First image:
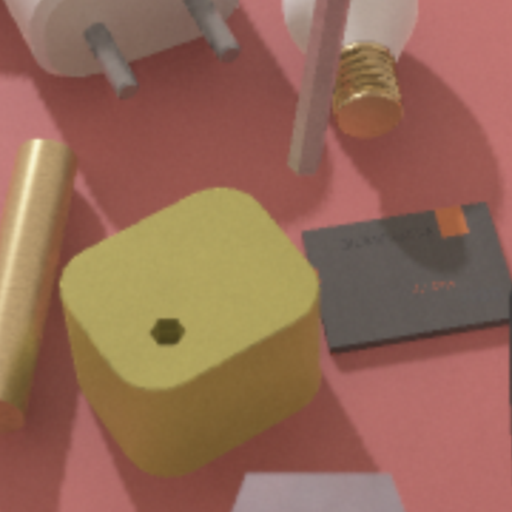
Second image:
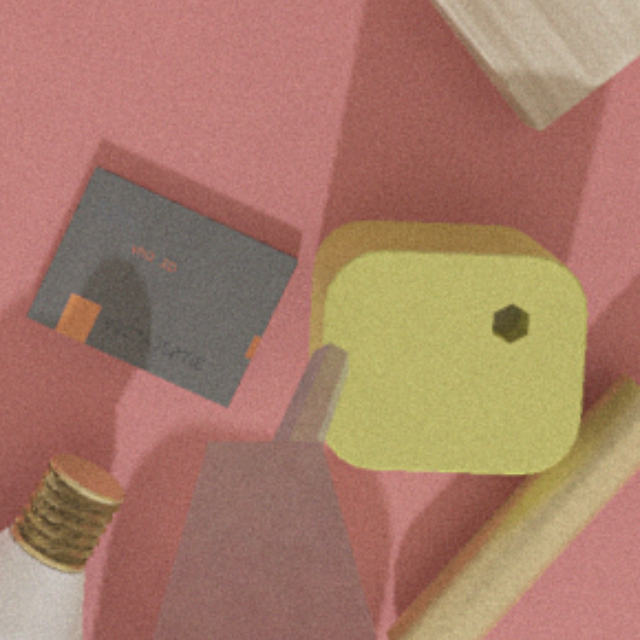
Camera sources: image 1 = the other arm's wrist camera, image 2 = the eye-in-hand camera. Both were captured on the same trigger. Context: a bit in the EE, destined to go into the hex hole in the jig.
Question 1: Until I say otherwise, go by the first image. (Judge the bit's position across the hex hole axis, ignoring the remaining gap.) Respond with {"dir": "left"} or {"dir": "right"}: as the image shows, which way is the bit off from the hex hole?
{"dir": "right"}
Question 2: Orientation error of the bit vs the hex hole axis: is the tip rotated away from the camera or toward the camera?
toward
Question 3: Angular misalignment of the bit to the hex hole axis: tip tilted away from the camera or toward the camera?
toward
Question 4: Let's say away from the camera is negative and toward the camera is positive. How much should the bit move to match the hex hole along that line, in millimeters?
+12.7 mm
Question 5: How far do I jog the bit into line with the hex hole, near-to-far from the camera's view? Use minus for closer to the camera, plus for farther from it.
-12.7 mm
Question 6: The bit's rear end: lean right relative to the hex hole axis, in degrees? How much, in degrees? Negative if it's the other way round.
+8
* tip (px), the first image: (303, 166)
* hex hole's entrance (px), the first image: (167, 331)
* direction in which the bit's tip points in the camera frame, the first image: [-0.13, 0.69, 0.72]
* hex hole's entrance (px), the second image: (510, 323)
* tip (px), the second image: (331, 361)
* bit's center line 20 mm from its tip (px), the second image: (312, 408)
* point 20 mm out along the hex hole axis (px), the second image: (543, 361)
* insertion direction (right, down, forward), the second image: [-0.03, -0.11, 0.99]
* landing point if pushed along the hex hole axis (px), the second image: (319, 322)
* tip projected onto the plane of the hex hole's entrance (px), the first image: (305, 252)
